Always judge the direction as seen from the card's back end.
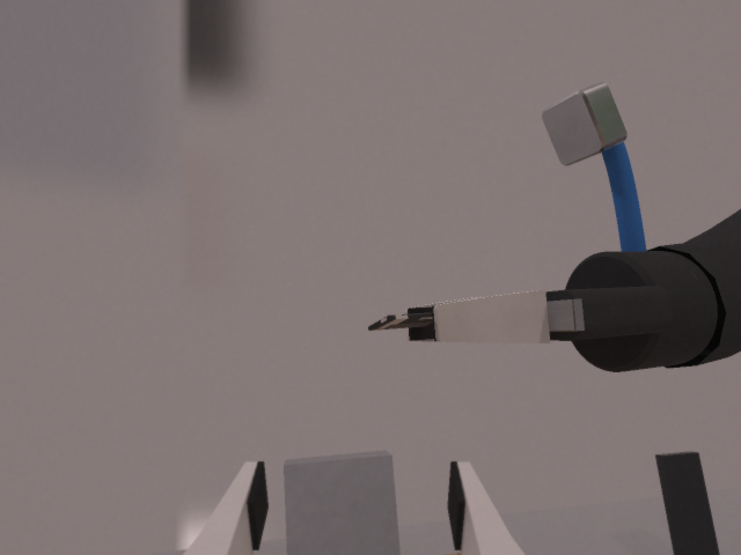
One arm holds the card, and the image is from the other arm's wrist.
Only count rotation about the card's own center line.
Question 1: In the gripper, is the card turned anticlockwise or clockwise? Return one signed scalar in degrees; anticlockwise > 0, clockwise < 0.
-12

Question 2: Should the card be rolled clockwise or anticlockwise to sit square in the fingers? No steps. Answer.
anticlockwise

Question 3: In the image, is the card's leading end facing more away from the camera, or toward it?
toward
